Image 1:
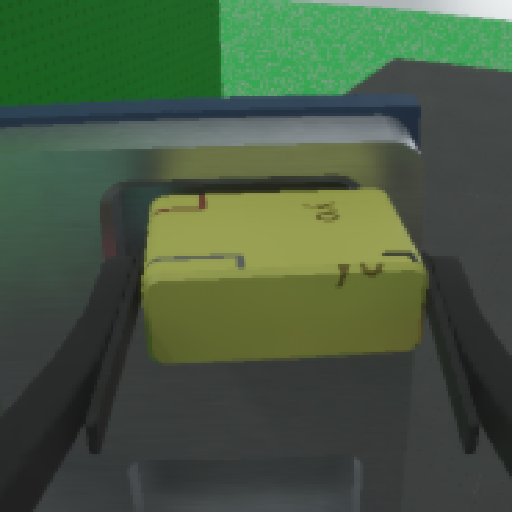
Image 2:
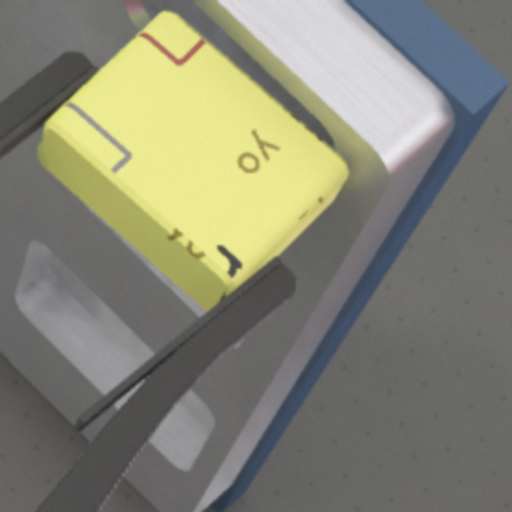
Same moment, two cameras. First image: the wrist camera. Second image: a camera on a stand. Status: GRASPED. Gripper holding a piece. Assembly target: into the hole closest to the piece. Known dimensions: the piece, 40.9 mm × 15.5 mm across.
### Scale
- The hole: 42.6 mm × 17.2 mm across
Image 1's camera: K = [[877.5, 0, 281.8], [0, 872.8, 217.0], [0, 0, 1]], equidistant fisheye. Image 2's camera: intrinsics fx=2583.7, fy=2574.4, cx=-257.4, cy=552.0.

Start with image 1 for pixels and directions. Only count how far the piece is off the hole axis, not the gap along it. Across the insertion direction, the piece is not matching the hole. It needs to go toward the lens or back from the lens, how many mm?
Back from the lens, 1.0 mm.
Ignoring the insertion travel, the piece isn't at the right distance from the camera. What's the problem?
It's too close to the camera.
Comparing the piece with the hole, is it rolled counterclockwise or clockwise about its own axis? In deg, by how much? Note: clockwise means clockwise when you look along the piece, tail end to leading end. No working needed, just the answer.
1° clockwise
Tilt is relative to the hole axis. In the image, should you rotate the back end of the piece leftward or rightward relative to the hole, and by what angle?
Leftward, 3°
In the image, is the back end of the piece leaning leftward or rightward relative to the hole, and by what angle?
Rightward, 3°
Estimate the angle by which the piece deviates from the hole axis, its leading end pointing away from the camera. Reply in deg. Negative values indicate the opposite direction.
1
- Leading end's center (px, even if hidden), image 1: x=270, y=231
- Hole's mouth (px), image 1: x=233, y=234
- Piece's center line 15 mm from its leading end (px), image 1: x=278, y=271
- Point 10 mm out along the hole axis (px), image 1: x=232, y=260
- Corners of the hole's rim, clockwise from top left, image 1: x=108, y=192, x=356, y=185, x=354, y=273, x=117, y=279
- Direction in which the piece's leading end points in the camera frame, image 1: [-0.09, -0.40, 0.91]
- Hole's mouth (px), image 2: x=227, y=75
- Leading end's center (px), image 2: x=250, y=104
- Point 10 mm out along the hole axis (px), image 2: x=184, y=112
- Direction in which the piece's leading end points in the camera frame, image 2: [0.70, -0.68, 0.21]
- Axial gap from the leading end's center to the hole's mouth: 0.13 cm
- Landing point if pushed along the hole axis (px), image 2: x=256, y=99
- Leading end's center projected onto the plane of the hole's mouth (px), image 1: x=270, y=228
